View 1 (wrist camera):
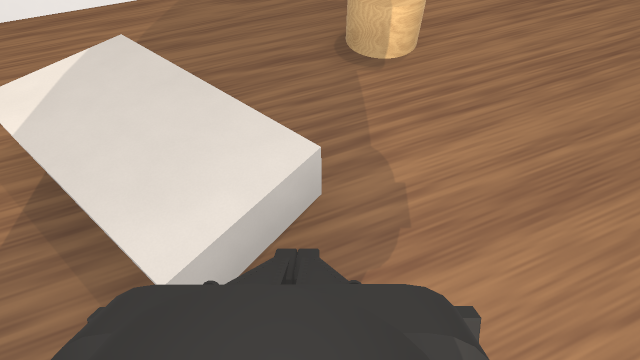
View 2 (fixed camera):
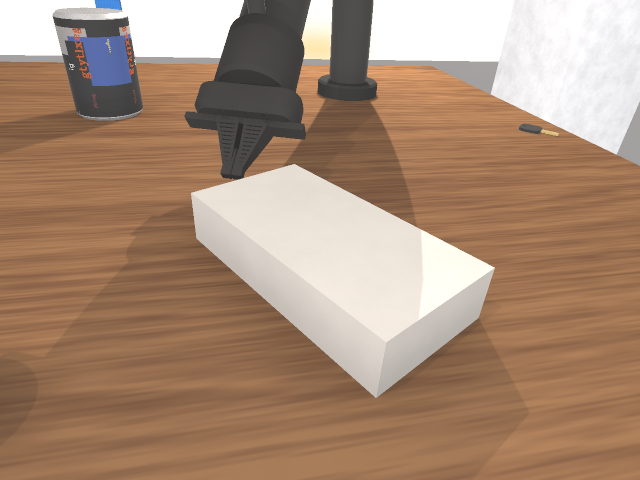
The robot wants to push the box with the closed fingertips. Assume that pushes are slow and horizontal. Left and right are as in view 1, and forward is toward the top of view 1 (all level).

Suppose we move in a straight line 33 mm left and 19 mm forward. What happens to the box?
It slides along with almost no turn.
